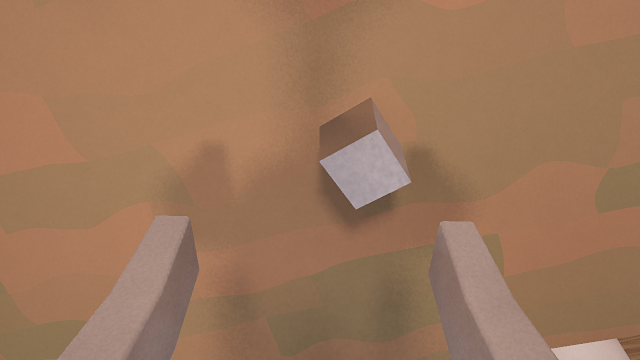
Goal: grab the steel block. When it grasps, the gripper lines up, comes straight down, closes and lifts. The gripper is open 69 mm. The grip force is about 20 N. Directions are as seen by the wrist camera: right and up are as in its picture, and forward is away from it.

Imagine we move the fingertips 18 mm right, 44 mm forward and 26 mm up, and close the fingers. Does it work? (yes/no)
yes
